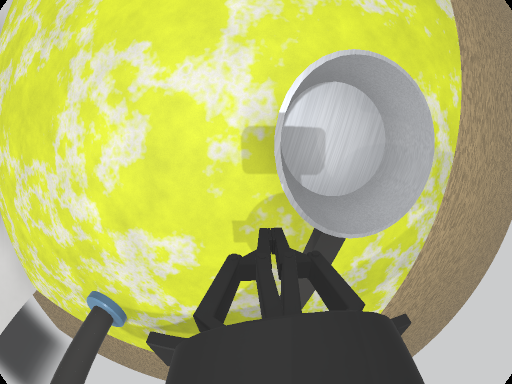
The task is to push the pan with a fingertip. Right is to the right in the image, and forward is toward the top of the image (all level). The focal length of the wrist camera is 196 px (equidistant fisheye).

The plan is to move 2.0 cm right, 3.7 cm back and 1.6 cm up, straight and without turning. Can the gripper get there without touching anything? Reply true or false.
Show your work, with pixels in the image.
Path of the gripper's tip: (270, 235) to (296, 285)
Height above the table: 5.3 cm to 6.9 cm
Nothing is in the way.
Answer: true

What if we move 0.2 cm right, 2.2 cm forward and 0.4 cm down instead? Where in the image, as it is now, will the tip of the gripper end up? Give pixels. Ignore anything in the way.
(274, 204)

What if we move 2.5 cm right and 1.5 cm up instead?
(309, 246)

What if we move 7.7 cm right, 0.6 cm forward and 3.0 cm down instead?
(352, 208)

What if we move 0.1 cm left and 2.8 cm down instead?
(266, 217)
